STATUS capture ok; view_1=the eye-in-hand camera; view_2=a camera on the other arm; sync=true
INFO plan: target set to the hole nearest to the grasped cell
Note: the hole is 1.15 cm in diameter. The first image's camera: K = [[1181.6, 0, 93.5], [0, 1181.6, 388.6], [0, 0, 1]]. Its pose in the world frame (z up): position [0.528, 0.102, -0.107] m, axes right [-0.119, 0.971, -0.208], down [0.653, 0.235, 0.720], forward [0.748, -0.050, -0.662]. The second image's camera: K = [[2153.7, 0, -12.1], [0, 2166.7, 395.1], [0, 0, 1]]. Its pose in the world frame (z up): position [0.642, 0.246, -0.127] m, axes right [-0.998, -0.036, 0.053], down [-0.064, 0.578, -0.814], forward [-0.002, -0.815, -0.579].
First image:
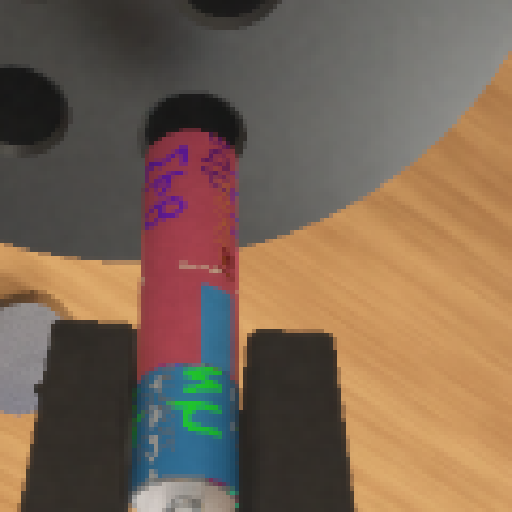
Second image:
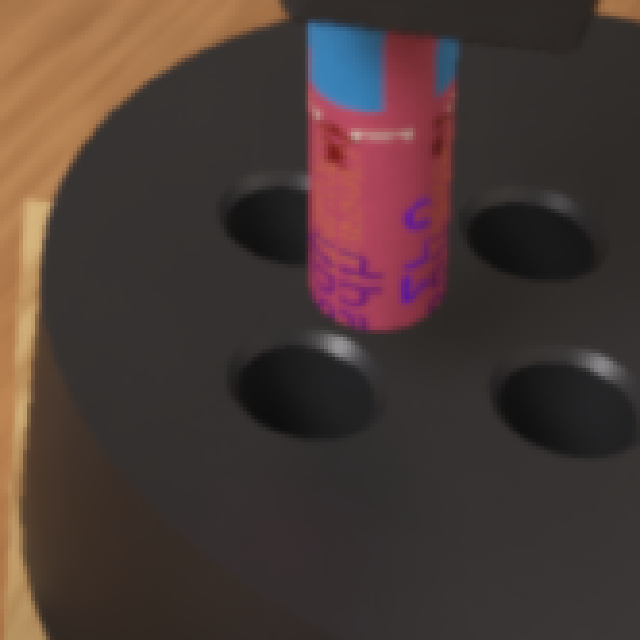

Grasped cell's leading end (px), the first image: [190, 160]
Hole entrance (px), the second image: [307, 383]
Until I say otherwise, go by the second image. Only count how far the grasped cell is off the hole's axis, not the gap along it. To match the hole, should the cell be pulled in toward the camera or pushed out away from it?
Pulled in
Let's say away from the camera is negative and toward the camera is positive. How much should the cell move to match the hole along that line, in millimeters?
+1.5 mm
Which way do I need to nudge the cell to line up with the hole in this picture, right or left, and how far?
Left, 3.9 mm
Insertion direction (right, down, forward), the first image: [0.07, -0.75, 0.66]
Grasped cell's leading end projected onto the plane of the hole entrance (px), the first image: [192, 108]
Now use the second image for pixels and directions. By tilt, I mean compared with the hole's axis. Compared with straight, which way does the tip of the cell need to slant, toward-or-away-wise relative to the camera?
Toward the camera
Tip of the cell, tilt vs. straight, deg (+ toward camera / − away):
-4°
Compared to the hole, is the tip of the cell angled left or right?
Right.
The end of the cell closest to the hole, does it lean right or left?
It leans right.
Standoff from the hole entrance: 10.1 mm
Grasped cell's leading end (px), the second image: [377, 287]
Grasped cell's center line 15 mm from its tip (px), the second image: [380, 138]
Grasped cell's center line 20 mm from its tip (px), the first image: [188, 301]
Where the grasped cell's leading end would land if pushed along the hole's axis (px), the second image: [356, 380]
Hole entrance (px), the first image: [191, 137]
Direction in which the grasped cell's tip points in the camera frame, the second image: [0.11, 0.70, 0.70]
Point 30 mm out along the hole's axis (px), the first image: [187, 308]
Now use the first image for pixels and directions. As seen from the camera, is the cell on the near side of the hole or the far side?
near
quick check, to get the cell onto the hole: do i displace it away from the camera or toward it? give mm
away from the camera, 4.2 mm
